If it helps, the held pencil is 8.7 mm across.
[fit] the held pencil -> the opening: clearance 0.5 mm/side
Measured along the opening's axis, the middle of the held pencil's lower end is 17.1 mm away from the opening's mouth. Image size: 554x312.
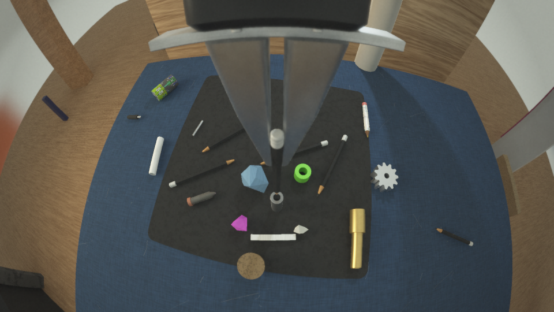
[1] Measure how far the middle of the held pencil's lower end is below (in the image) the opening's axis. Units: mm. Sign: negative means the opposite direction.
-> +0.9
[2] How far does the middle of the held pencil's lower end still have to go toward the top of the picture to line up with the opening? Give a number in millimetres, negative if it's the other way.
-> +0.9
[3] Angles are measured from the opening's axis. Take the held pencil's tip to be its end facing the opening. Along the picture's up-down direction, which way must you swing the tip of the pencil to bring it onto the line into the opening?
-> Upward
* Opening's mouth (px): (276, 197)
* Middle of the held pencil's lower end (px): (276, 194)
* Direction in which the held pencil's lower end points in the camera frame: [0.00, 0.47, 0.88]
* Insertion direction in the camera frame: [0.00, 0.44, 0.90]
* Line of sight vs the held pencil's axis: 17°
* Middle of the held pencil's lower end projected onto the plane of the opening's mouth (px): (276, 197)
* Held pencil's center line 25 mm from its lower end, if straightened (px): (276, 188)
